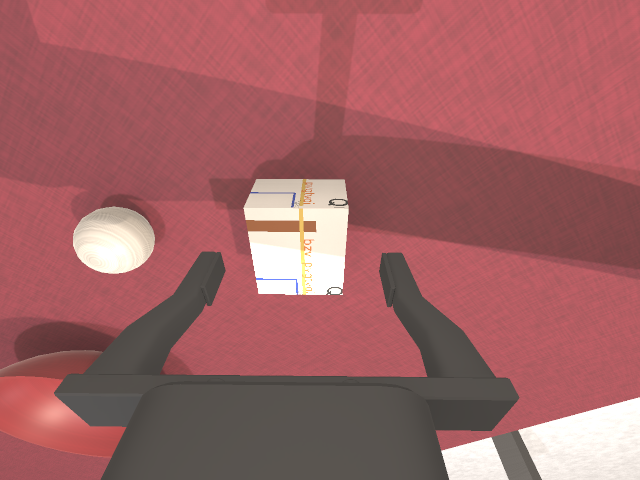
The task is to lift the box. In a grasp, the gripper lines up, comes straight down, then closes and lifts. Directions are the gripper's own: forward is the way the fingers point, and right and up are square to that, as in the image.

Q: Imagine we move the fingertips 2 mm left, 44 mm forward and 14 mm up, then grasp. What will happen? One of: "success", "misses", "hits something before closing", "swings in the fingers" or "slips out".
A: success

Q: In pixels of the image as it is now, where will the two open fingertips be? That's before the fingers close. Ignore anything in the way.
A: [236, 190] and [366, 191]
